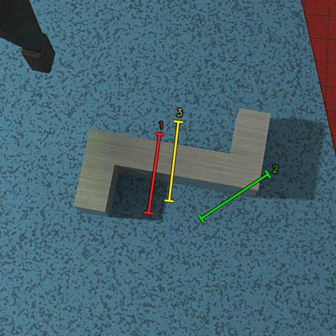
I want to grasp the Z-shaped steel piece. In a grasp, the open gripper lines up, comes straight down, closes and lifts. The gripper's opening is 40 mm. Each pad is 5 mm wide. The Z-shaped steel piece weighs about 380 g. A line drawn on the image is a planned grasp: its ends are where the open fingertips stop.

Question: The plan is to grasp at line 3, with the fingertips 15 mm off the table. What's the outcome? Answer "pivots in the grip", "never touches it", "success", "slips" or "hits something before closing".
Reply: success
